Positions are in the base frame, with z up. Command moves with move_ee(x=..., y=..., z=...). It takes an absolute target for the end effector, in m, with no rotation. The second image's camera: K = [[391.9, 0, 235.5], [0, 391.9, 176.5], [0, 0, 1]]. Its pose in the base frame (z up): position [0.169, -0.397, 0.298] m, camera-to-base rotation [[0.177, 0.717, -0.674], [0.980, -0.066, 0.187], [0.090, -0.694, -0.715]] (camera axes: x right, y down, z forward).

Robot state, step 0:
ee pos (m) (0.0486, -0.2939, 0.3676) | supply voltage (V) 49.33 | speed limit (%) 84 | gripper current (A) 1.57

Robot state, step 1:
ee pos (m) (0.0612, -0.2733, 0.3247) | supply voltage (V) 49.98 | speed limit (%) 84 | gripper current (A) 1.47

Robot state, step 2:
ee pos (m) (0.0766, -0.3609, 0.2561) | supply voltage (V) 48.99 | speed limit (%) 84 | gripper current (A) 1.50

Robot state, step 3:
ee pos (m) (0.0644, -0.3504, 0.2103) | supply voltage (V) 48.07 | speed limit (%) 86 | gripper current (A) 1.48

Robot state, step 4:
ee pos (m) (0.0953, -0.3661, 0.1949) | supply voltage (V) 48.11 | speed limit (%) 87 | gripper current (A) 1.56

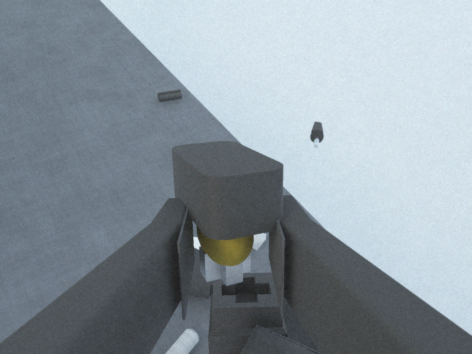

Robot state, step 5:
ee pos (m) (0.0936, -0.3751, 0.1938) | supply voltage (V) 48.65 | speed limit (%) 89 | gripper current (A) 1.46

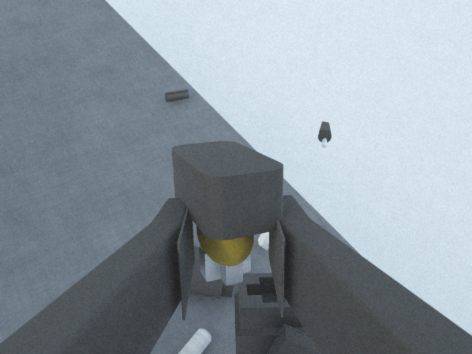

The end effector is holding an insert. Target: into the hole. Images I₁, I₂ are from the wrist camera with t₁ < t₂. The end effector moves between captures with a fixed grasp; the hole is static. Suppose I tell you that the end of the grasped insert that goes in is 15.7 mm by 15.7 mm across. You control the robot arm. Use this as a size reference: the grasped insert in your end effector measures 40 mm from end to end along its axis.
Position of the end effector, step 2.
(0.0766, -0.3609, 0.2561)
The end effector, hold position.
move_ee(x=0.0936, y=-0.3751, z=0.1938)
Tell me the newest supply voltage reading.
48.65 V
